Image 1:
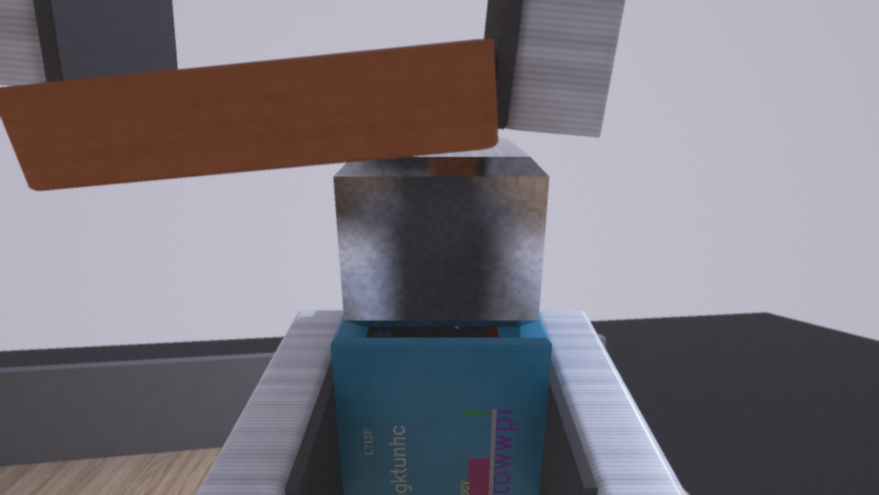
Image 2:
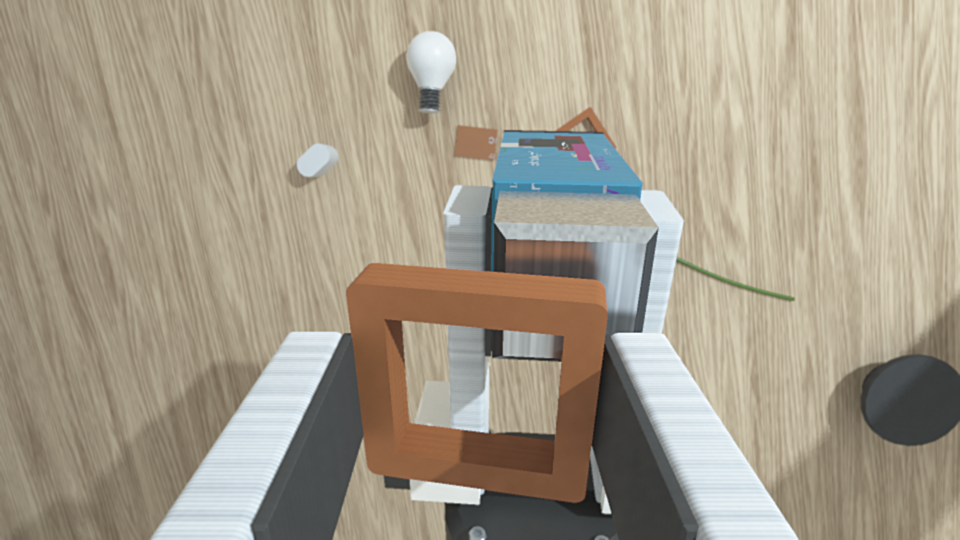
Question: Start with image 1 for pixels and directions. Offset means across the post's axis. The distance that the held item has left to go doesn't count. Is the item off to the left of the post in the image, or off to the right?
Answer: It's off to the left.
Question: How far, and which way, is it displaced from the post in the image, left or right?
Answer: 16 mm left
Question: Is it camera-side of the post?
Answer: Yes.
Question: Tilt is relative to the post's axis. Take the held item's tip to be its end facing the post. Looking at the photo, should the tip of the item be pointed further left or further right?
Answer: It should be pointed further left.
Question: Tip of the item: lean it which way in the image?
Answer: Left
